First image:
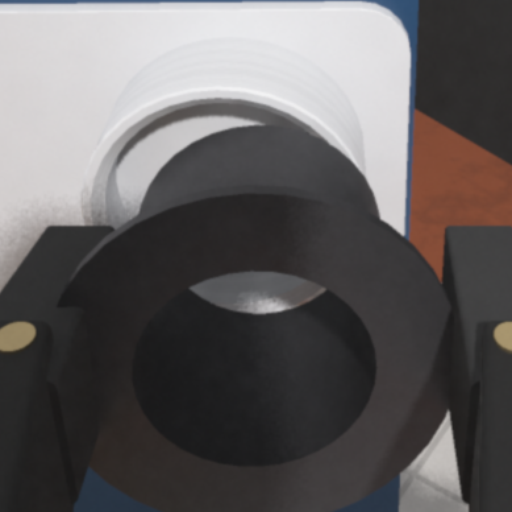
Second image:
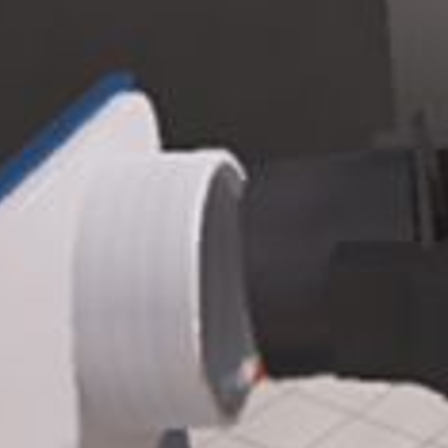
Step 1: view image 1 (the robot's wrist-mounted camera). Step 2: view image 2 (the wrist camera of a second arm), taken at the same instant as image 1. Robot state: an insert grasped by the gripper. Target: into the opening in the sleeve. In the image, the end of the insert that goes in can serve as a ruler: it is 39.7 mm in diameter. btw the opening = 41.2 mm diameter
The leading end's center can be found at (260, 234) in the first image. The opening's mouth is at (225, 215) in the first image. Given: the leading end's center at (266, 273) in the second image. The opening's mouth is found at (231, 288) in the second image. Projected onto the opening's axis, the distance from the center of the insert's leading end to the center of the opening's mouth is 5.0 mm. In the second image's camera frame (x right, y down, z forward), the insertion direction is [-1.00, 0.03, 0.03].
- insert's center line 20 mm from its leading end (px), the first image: (257, 312)
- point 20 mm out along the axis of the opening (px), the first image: (212, 296)
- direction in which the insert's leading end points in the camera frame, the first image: [-0.07, -0.36, 0.93]
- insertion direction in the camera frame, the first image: [-0.02, -0.42, 0.91]
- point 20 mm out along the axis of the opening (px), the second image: (343, 284)
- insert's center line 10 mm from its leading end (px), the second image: (320, 267)
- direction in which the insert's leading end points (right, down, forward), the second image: [-0.99, 0.11, 0.01]
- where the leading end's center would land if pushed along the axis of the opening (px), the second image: (238, 273)
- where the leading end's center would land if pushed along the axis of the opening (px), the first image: (262, 215)

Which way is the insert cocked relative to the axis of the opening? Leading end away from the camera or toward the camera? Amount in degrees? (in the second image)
1 deg toward

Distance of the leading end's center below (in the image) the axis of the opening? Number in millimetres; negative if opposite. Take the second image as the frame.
-3

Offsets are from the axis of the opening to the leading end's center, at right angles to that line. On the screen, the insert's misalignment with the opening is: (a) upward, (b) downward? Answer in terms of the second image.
(a) upward

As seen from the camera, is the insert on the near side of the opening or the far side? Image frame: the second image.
far

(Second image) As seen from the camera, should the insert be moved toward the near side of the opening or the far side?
near

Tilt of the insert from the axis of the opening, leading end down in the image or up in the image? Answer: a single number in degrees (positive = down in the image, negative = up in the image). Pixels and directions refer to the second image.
4

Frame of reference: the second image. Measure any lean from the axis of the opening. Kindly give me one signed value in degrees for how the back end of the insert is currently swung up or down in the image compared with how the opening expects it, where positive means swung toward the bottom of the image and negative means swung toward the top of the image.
-4°
